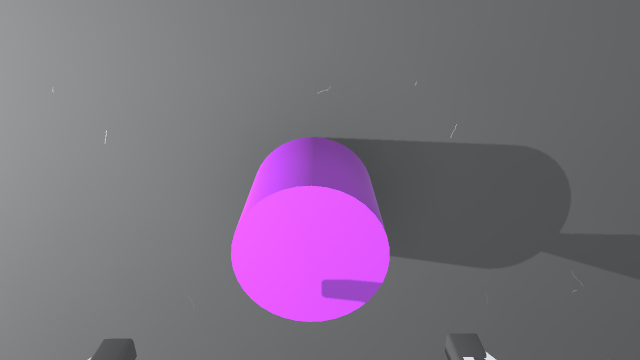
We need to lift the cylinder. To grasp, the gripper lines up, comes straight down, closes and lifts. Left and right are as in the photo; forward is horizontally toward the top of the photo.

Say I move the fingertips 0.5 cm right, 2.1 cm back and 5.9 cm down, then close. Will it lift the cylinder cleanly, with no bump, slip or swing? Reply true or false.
false

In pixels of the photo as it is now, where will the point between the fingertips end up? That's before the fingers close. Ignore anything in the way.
[311, 282]

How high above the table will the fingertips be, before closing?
3.6 cm

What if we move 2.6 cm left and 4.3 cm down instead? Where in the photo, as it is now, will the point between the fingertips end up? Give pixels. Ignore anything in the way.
[227, 261]

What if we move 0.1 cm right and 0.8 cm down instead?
[293, 325]
